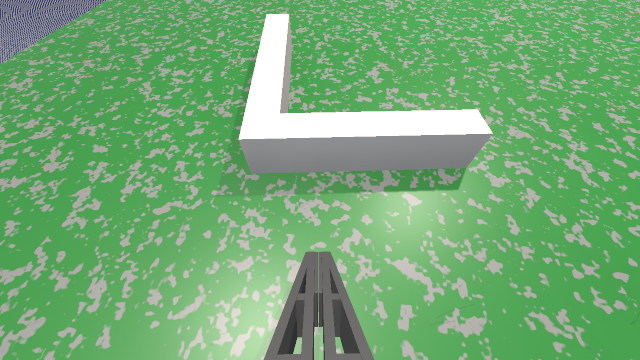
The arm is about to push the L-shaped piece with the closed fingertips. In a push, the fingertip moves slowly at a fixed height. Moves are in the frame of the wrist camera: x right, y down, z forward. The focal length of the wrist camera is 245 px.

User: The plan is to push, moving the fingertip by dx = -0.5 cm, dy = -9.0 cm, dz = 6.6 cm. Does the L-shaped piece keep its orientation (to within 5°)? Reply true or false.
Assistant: true
